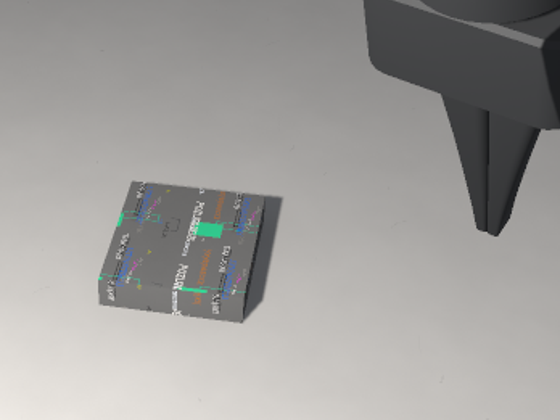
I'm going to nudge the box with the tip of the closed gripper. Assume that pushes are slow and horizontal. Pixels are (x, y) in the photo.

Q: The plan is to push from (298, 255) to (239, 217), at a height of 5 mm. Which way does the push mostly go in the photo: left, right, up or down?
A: left

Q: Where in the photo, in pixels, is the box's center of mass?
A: (184, 248)

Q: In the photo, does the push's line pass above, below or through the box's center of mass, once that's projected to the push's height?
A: Above it

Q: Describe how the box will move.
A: It slides, and turns counterclockwise by about 20° (seen from above).
